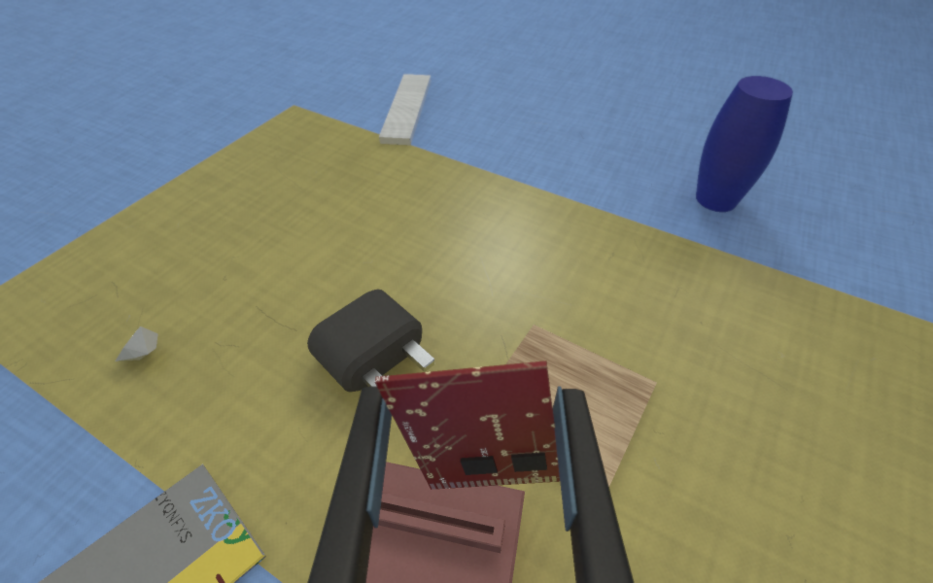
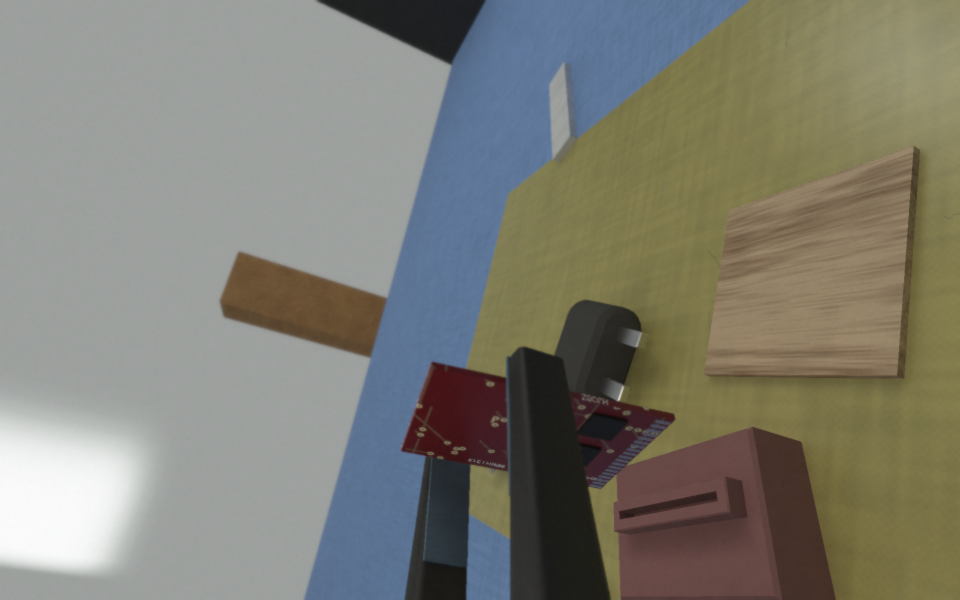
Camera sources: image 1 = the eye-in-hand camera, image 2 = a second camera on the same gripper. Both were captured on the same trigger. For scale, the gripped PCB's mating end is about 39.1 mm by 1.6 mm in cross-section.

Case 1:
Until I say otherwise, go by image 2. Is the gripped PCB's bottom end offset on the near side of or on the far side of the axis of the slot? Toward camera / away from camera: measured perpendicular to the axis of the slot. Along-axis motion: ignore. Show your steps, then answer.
Image 2: leading end at (634, 455), slot at (663, 506)
Image 1: leading end at (495, 483), slot at (434, 517)
Let g be the gap along the axis, d the offset away from image 2's camera, and s the offset downward in image 2
s ≈ -11.2 mm
In image 2 it looks 7.9 mm out along the axis: 0.76 g + 0.65 d + 0.03 s = 7.9
In image 1 it looks 19.2 mm across the axis (right is positive): -0.75 d - 0.66 s = 19.2
Solving: g = 24.3 mm, d = -15.7 mm
Final answer: Near side
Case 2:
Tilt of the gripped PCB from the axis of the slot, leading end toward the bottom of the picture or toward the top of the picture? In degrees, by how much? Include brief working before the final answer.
Leading end at (634, 455)
50 mm back along its center line: (440, 416)
If it were straight, that would be at (451, 407)
The difference has a component of 9.6 px toward the bottom of the picture
At about 4.47 px/mm, that's 9.6 / 4.47 = 2.1 mm
Its tail end leans asin(2.1 / 50) = 2° that way, so its leading end points toward the top of the picture
Final answer: 2 deg up
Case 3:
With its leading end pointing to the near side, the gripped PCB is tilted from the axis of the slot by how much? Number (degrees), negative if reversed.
10
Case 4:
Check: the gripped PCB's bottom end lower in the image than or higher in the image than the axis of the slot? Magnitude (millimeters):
11.2 mm higher
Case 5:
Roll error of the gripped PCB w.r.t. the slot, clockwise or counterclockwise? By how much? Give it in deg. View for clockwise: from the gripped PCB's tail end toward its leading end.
11 deg counterclockwise
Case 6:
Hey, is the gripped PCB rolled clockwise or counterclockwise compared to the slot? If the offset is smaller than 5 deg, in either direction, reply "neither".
Counterclockwise
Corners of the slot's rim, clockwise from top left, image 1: (377, 500), (494, 527), (493, 534), (375, 508)
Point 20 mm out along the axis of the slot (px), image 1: (430, 494)
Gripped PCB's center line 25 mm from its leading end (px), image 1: (481, 441)
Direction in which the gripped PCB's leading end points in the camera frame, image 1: [0.18, 0.70, 0.69]
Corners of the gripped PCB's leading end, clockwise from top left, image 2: (601, 483), (674, 414), (676, 420), (601, 489)
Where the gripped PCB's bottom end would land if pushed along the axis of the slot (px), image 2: (709, 474)
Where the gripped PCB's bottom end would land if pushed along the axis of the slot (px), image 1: (492, 512)
